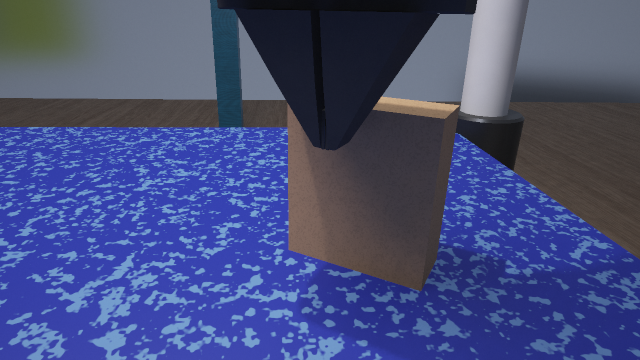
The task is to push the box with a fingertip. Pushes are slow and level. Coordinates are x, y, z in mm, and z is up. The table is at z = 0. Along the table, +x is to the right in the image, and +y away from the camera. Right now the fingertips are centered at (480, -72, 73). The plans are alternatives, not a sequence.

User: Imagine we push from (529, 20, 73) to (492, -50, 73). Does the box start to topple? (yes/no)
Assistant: yes

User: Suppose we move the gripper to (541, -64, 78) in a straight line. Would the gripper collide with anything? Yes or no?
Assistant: Yes

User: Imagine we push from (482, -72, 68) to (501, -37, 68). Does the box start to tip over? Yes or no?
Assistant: Yes

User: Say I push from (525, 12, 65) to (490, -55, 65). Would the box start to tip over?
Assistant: Yes

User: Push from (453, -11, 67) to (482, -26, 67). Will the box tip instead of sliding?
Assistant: No.
